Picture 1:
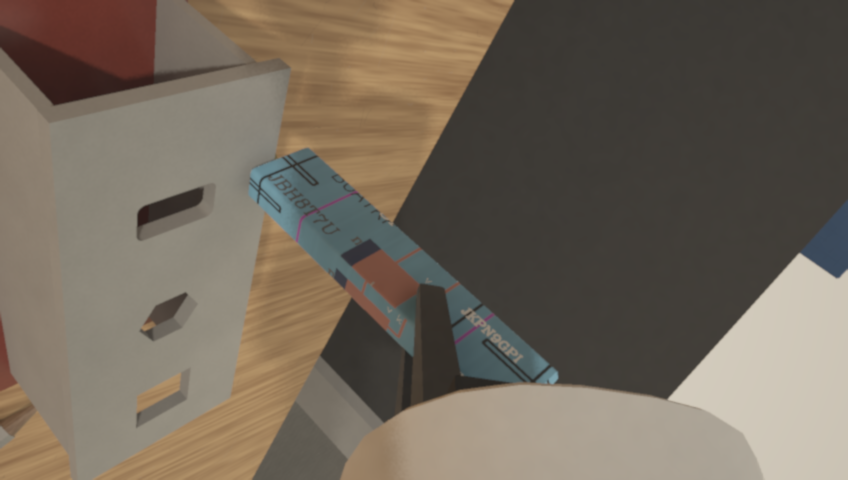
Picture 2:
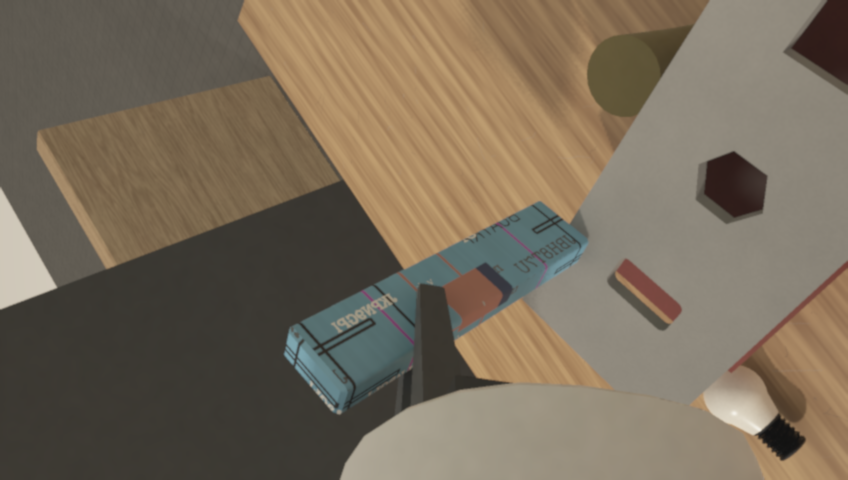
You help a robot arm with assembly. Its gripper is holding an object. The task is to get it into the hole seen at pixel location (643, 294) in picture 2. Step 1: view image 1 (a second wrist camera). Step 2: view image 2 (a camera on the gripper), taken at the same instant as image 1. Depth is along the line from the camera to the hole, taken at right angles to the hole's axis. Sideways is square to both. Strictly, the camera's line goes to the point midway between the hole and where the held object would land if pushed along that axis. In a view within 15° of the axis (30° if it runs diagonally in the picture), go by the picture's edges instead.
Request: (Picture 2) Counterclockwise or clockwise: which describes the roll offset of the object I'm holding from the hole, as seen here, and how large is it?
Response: Counterclockwise, 3.3°.

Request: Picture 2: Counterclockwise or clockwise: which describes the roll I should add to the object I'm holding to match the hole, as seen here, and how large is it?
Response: Clockwise, 3.3°.

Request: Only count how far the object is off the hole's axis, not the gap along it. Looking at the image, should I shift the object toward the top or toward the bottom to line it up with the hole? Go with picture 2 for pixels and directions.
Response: Shift it toward the bottom of the image.

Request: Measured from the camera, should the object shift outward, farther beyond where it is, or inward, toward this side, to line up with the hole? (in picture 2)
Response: Inward

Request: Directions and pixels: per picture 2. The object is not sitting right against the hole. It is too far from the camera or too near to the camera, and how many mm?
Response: Too far from the camera, by 10.0 mm.
